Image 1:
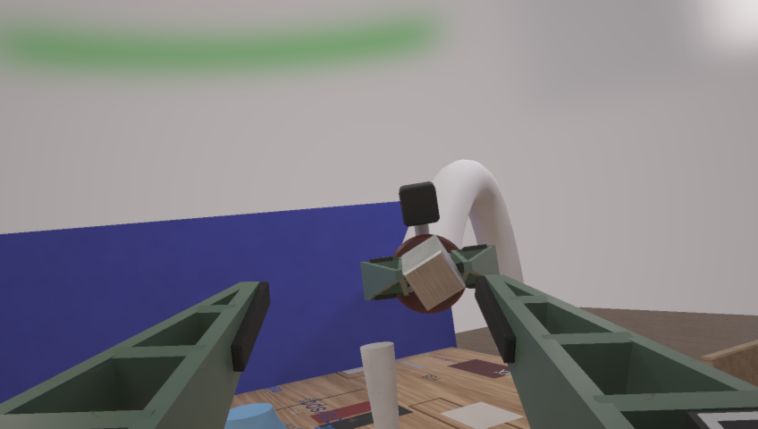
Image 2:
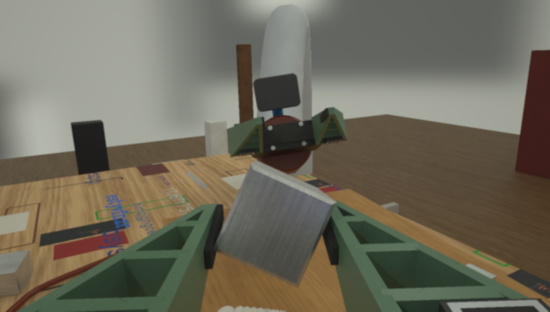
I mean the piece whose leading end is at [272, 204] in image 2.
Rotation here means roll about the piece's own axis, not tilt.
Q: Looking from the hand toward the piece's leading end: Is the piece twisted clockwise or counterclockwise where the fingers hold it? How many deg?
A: Clockwise, 26°
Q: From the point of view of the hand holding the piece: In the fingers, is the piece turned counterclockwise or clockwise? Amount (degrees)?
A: Clockwise, 26°
